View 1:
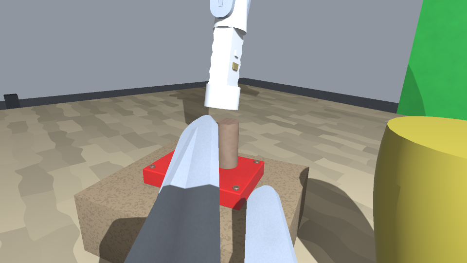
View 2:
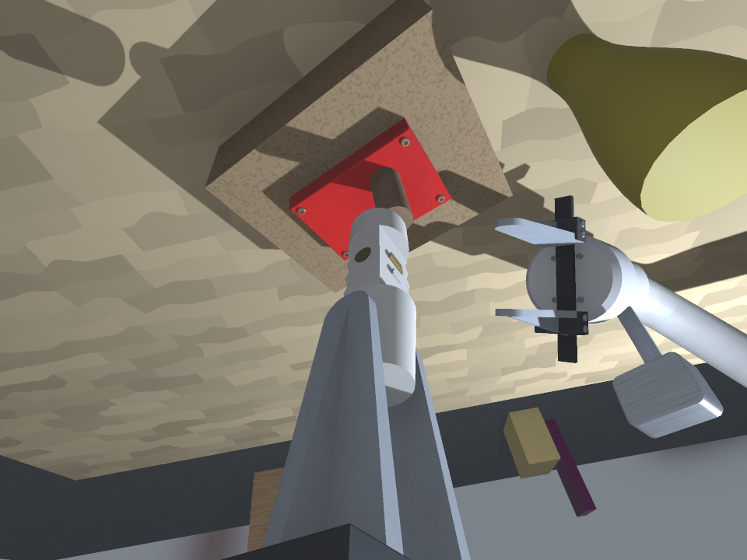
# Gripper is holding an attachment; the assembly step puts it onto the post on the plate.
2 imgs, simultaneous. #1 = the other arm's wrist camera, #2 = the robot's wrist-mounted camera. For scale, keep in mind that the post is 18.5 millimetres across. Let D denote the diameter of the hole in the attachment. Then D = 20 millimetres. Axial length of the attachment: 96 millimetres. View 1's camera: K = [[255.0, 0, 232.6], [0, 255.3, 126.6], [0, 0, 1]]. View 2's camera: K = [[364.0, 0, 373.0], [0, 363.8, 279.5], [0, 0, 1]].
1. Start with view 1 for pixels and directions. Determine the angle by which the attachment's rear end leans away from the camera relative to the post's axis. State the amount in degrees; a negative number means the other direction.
12
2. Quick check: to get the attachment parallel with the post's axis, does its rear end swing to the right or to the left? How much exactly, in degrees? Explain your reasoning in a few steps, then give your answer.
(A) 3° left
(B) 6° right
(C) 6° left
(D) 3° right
Leading end at x=221, y=108
50 mm back along its center line: x=227, y=47
If it were straight, that would be at x=221, y=45
The difference has a component of 6.1 px to the right
At about 1.25 px/mm, that's 6.1 / 1.25 = 4.9 mm
Its rear end leans asin(4.9 / 50) = 6° that way, so its leading end points to the left
So: C
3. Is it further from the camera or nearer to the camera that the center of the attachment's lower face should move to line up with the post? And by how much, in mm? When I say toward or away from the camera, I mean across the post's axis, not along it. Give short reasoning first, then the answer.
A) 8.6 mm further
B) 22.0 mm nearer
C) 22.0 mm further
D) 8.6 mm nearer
View 1: leading end at x=221, y=108, post at x=227, y=121
View 2: leading end at x=378, y=233, post at x=396, y=220
Let g be the gap along the axis, d the offset away from view 1's camera, and s the offset to the right in view 1
s ≈ -5.9 mm
In view 1 it looks 10.7 mm out along the axis: 0.96 g + 0.29 d = 10.7
In view 2 it looks 3.7 mm out along the axis: 0.63 g - 0.56 d - 0.53 s = 3.7
Solving: g = 8.5 mm, d = 8.6 mm
So: D
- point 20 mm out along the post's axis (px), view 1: x=228, y=97
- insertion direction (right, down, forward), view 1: [-0.03, 0.95, 0.32]
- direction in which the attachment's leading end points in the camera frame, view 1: [-0.12, 0.99, 0.10]
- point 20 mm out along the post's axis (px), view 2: x=402, y=245
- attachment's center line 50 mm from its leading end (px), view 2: x=379, y=292
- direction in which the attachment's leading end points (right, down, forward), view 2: [0.01, -0.58, 0.81]
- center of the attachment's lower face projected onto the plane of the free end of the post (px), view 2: x=376, y=222
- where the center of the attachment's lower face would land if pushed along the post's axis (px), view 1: x=220, y=118
